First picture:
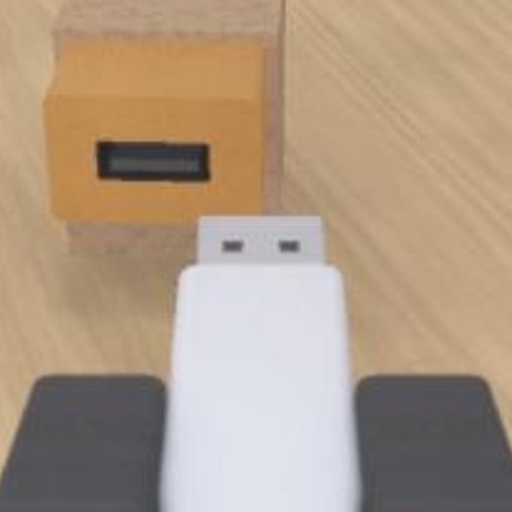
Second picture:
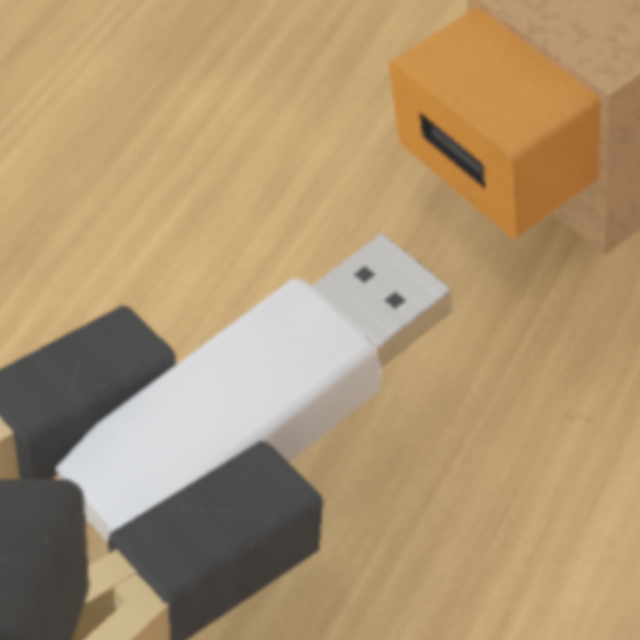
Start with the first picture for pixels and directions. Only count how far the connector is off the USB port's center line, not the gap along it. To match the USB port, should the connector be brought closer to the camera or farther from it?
Farther
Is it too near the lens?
Yes
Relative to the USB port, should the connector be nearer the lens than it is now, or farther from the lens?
Farther
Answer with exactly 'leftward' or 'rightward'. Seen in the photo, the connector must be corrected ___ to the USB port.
leftward
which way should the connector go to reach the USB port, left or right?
left
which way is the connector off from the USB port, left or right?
right
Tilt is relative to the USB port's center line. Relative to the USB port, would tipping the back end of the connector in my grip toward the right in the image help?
No
